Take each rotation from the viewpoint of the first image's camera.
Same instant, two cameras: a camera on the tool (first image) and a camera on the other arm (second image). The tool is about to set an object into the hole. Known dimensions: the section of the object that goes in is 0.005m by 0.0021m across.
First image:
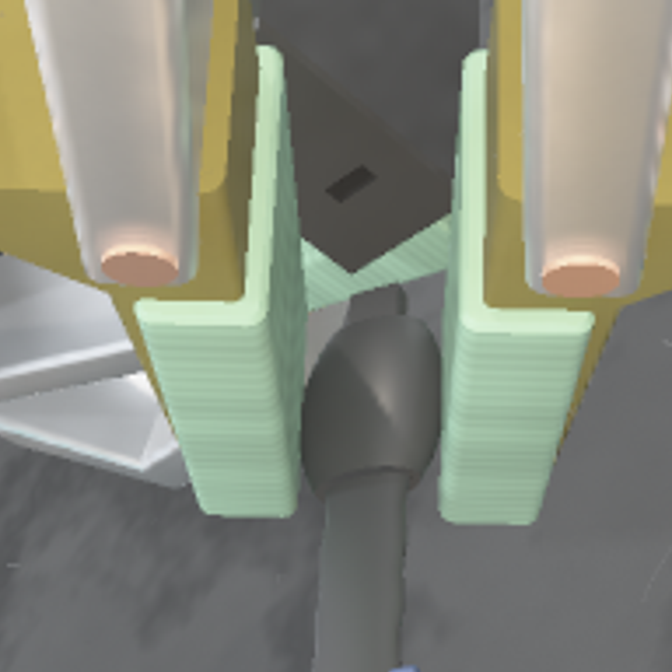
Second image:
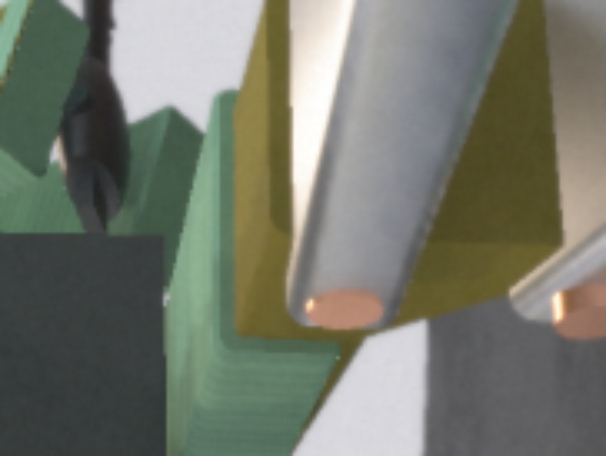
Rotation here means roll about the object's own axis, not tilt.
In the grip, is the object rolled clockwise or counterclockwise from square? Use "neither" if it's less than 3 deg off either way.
counterclockwise
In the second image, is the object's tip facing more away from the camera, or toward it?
toward
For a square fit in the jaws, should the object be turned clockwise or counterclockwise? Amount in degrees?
clockwise, 25 deg
